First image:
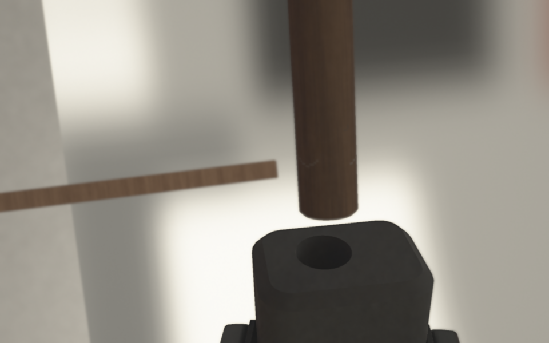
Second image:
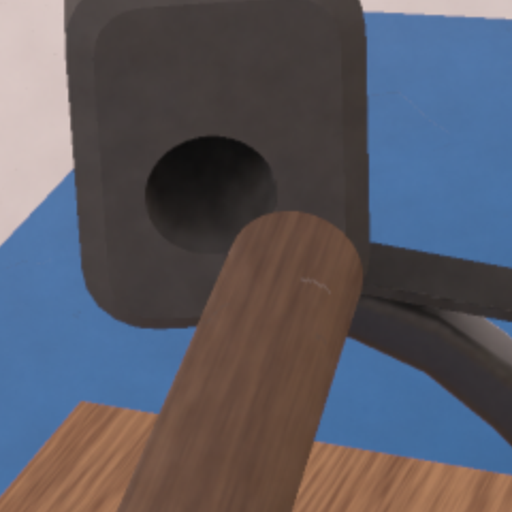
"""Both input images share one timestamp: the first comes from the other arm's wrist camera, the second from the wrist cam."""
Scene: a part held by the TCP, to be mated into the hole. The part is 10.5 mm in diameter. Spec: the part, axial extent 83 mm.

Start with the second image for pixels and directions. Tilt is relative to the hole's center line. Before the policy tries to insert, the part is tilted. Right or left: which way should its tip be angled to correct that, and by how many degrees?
Left, 15 degrees
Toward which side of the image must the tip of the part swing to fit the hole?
Left
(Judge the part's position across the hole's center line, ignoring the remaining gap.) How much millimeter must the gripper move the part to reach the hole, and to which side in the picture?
5.7 mm to the left
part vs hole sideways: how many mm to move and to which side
5.7 mm, left
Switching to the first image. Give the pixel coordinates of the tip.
[328, 212]
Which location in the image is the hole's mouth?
[323, 251]
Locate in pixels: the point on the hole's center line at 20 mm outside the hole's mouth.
[324, 161]
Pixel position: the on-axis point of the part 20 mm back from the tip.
[323, 99]
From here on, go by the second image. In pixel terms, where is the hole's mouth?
[210, 195]
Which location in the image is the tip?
[296, 267]
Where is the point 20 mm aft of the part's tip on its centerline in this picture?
[248, 397]
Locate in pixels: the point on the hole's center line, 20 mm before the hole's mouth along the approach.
[227, 309]
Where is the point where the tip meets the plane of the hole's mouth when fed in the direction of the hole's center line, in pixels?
[281, 196]
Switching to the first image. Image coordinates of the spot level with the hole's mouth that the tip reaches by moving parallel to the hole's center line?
[327, 270]
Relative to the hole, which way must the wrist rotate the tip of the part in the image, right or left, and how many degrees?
Left, 3 degrees
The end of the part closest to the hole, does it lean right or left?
It leans right.
